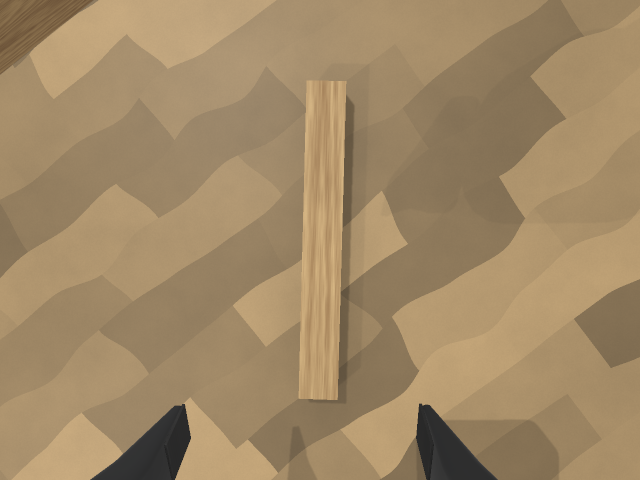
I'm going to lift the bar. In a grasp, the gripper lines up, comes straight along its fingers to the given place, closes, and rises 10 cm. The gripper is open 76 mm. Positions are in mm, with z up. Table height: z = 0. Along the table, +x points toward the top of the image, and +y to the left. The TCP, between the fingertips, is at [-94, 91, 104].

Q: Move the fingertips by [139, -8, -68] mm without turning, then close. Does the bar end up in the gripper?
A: No.

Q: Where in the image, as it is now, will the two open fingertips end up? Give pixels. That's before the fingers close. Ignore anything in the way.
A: [251, 78] and [404, 75]
